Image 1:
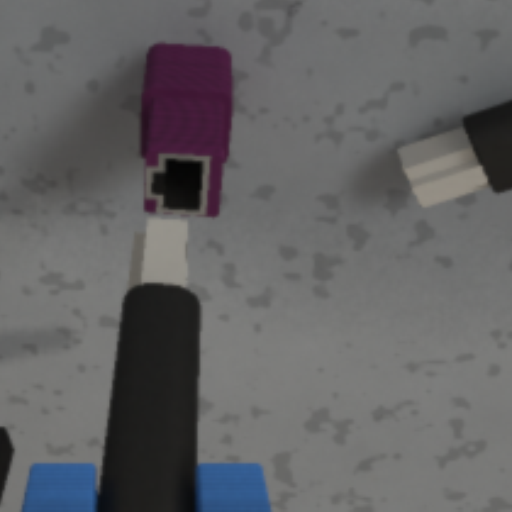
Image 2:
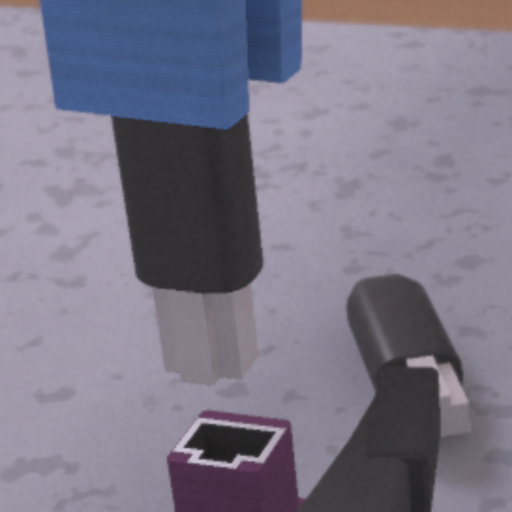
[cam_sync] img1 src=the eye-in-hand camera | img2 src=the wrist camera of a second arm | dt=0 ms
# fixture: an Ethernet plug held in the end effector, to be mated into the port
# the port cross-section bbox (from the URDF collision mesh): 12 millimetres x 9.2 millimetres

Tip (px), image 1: x=167, y=244
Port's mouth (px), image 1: x=182, y=185
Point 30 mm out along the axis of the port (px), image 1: x=176, y=326
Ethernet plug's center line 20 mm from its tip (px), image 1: x=159, y=350
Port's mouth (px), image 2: x=229, y=440
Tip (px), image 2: x=212, y=364
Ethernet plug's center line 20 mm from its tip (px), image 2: x=196, y=240
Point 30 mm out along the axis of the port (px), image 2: x=207, y=261
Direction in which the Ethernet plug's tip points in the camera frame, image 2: [0.00, 0.86, 0.51]
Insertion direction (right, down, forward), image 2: [0.00, 0.86, 0.51]
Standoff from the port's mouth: 14.4 mm
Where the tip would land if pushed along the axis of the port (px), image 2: x=223, y=447
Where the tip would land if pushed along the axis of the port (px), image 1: x=171, y=183
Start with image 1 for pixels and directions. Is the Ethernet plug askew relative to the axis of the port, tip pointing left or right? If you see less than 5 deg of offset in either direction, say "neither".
neither
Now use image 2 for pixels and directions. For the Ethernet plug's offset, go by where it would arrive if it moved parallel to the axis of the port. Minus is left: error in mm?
-1.1 mm
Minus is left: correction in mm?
1.1 mm
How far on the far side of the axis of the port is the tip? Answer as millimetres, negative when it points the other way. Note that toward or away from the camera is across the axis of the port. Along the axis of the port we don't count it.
-1.8
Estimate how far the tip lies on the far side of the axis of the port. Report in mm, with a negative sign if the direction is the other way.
-1.8
